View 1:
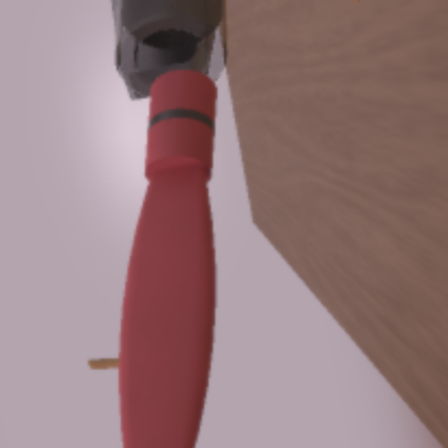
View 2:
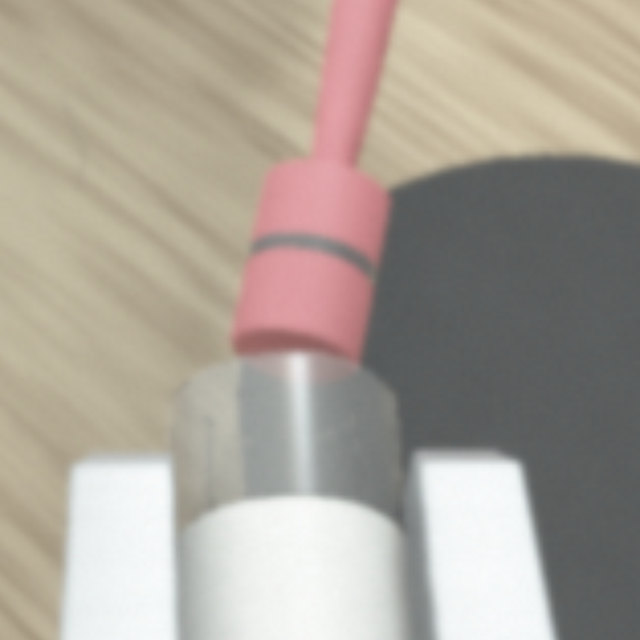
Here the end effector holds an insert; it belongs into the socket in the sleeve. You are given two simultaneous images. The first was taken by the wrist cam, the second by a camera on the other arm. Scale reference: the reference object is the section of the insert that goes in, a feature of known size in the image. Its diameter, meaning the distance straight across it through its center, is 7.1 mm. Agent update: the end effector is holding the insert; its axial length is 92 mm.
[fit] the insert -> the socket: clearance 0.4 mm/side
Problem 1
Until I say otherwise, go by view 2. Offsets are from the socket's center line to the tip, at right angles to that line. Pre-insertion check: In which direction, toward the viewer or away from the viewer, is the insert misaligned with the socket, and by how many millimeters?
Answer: Away from the viewer, 1.4 mm

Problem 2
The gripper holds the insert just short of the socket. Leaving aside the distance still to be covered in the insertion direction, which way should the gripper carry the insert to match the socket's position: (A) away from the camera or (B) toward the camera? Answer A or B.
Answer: B

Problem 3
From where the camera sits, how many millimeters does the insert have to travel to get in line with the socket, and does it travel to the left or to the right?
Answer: 0.8 mm, to the left

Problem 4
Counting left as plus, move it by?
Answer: 0.8 mm

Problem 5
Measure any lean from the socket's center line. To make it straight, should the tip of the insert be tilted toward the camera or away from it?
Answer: The tip should be tilted 5° toward the camera.

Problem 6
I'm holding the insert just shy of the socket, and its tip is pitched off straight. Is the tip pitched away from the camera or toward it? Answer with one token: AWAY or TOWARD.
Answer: AWAY

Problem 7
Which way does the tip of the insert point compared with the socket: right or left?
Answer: Left

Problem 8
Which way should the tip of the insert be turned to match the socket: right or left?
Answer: Right

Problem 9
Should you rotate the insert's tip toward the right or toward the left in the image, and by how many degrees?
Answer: Toward the right, 13°
